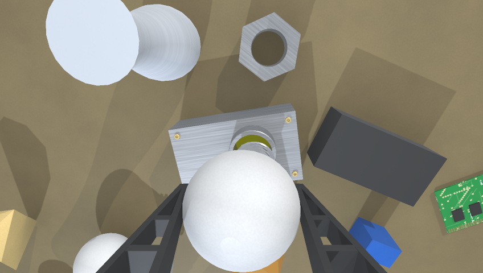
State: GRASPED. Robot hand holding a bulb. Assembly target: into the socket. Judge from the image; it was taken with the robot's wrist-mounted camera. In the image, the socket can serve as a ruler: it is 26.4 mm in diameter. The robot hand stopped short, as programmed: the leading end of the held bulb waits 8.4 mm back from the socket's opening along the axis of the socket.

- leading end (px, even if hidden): (254, 159)
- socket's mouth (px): (252, 153)
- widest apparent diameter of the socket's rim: 40 px
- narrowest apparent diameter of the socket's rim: 37 px
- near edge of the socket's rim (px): (253, 134)
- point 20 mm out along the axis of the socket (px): (251, 165)
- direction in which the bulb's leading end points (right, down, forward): [0.15, -0.28, 0.95]
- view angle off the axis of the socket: 21°
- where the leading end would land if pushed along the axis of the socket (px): (255, 155)

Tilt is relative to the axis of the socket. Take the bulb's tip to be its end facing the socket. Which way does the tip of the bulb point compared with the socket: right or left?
Right

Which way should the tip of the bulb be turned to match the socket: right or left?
Left

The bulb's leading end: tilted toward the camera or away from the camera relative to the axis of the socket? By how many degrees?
1° away

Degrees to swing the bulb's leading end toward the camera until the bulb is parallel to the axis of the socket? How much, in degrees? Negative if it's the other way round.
1

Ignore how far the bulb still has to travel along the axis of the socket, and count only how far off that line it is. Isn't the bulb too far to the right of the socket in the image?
Yes

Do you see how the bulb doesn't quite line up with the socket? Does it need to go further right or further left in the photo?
It needs to go further left.
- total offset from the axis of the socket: 2.0 mm
